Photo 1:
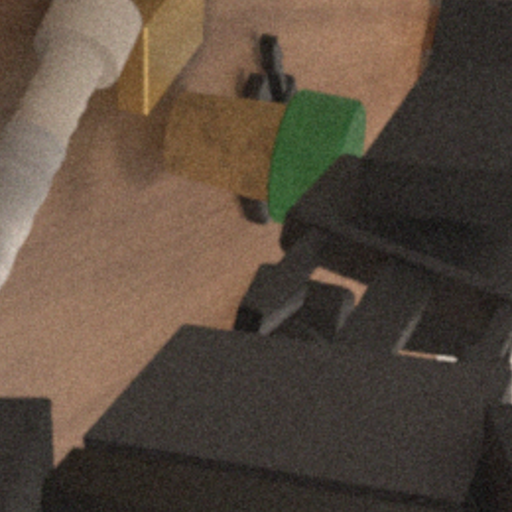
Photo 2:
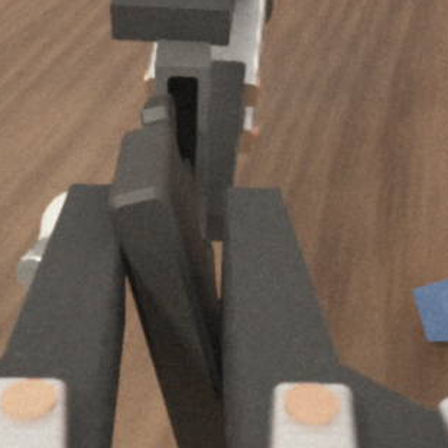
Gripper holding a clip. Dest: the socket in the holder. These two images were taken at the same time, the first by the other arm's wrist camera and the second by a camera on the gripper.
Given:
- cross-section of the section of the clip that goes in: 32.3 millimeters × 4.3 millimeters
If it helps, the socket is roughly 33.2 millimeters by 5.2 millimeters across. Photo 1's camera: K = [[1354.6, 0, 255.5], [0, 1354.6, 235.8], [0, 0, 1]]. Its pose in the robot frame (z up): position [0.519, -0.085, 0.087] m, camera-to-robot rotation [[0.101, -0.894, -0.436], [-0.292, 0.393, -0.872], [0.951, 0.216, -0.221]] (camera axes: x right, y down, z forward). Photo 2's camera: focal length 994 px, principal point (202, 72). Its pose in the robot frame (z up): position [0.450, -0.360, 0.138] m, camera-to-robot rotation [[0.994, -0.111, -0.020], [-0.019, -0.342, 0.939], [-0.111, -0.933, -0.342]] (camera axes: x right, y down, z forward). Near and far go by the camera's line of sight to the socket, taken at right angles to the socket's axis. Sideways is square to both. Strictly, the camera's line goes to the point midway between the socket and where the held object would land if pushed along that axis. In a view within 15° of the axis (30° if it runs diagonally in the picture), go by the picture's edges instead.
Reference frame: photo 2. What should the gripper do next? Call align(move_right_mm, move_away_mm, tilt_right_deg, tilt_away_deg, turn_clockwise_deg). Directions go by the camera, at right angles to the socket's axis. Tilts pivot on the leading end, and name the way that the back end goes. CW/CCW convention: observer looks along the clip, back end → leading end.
align(-0.1, 0.1, 1, 1, 16)

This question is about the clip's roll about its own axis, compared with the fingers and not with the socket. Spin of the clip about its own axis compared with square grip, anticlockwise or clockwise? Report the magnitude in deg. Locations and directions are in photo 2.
anticlockwise, 16°
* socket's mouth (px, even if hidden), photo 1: (343, 381)
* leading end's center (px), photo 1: (352, 367)
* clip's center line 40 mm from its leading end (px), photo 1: (439, 234)
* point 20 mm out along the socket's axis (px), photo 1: (390, 303)
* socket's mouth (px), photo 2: (180, 171)
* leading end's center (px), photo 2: (180, 178)
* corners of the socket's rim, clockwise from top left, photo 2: (166, 75), (199, 76), (193, 262), (162, 261)
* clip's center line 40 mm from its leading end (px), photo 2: (175, 300)
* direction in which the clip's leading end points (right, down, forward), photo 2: [0.00, -0.28, 0.96]
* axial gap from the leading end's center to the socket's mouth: 3.1 mm
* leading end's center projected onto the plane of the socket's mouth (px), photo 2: (181, 171)
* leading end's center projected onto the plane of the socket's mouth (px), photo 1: (344, 380)
